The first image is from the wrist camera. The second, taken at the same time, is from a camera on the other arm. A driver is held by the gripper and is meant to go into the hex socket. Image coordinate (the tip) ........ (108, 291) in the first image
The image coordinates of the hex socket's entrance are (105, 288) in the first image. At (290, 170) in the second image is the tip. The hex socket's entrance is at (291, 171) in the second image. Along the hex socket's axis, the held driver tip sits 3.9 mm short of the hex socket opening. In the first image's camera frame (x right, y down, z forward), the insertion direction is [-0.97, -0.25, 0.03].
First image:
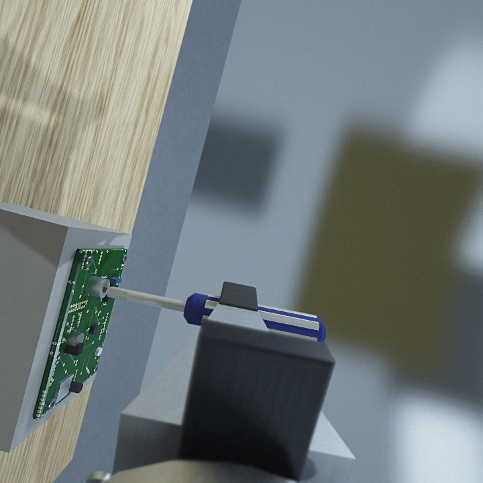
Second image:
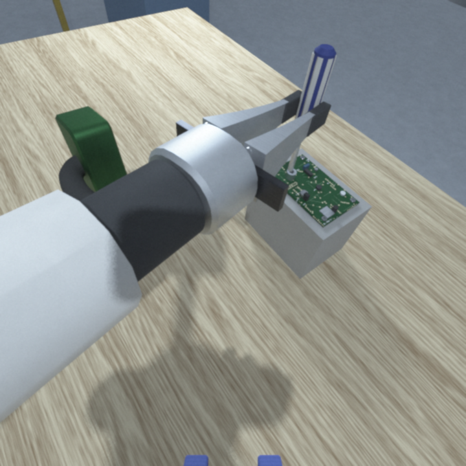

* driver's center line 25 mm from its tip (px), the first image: (156, 300)
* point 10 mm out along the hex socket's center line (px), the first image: (123, 293)
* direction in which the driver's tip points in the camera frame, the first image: [-0.98, -0.20, -0.01]
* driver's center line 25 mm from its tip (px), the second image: (296, 149)
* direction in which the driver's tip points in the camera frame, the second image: [-0.08, 0.61, 0.79]
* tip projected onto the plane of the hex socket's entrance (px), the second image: (289, 172)
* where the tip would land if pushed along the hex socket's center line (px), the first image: (101, 289)

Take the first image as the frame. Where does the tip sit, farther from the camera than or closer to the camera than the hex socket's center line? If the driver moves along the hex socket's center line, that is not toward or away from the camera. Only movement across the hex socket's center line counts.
closer

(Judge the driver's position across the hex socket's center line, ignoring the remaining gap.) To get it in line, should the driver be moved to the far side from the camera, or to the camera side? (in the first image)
To the far side from the camera, 3 mm.

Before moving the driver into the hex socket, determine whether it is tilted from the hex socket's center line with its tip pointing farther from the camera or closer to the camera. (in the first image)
closer

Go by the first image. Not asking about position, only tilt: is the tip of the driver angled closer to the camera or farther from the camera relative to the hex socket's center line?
closer

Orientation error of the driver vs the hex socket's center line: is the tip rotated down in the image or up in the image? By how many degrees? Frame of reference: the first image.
3 deg down

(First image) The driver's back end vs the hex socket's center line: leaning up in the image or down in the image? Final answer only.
up

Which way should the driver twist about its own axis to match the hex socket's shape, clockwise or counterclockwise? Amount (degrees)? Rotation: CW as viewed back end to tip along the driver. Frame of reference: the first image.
Hard to tell from this view: somewhere between 39 deg clockwise and 3 deg counterclockwise. I'd look again from closer, or from another side.
